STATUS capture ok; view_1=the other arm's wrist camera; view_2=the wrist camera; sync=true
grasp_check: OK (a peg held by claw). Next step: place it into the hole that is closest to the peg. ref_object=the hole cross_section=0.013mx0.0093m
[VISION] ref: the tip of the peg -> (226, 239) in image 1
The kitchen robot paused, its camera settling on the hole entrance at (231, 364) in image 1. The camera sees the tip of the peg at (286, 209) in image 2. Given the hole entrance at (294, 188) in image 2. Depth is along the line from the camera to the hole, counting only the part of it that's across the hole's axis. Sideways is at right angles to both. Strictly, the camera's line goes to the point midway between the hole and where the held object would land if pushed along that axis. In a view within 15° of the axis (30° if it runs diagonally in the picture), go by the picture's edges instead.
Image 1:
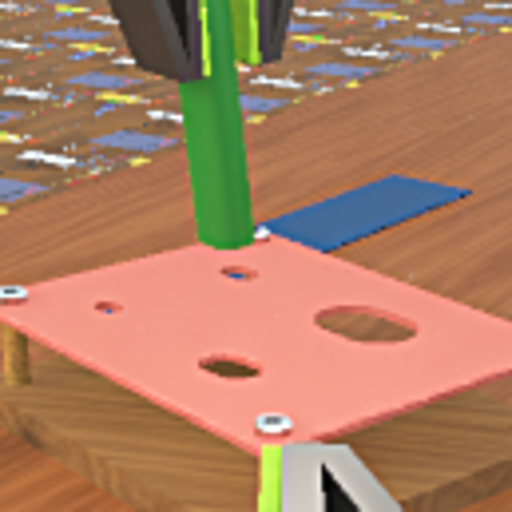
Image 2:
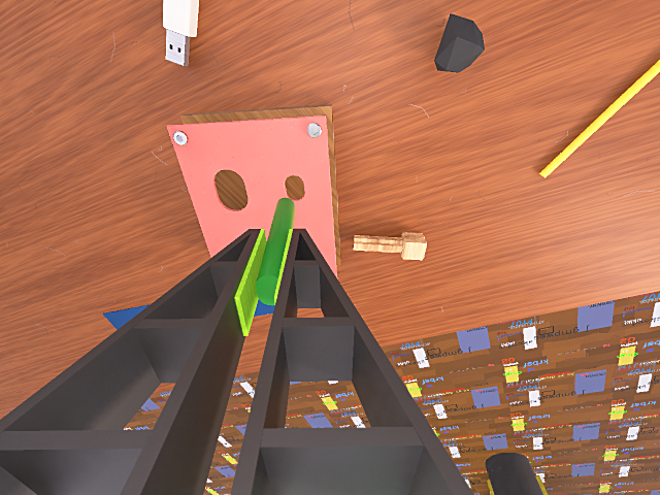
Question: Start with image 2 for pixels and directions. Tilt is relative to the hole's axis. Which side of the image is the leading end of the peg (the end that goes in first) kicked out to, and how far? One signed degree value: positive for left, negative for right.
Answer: 5.6°
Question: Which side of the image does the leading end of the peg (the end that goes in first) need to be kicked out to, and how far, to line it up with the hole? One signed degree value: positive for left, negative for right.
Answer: -5.6°
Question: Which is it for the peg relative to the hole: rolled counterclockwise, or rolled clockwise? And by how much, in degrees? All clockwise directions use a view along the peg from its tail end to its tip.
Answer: 3.4° clockwise
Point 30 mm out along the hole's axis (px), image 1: (228, 198)
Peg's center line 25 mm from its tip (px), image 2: (280, 241)
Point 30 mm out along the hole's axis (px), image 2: (282, 216)
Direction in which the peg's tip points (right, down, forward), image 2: [-0.03, -0.55, 0.83]
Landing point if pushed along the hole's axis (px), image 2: (294, 189)
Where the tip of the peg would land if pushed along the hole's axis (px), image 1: (228, 363)
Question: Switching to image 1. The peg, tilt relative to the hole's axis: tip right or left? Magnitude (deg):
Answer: 5.4° right
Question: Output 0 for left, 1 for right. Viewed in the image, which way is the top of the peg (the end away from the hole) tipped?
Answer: 0
